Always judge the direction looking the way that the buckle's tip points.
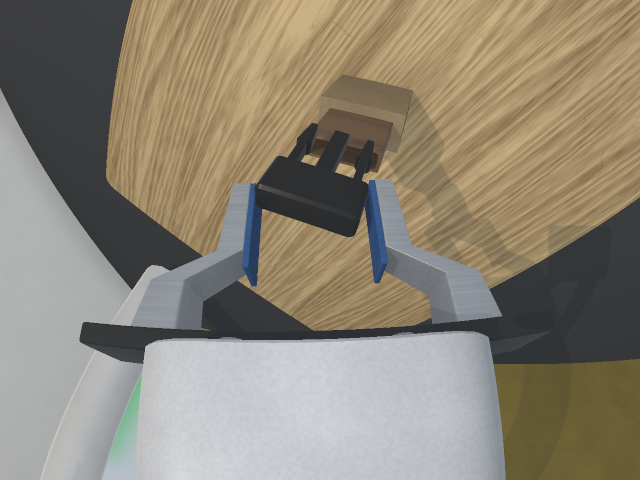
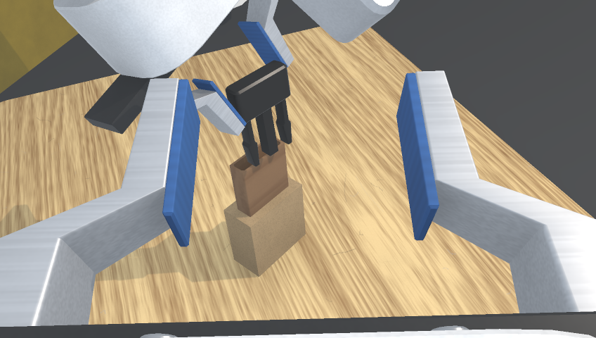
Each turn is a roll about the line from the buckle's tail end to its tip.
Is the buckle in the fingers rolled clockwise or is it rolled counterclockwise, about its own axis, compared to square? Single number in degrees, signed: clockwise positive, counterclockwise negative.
10.0
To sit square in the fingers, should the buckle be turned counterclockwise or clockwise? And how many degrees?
Counterclockwise, 10.0 deg
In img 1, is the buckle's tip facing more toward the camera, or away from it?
Away
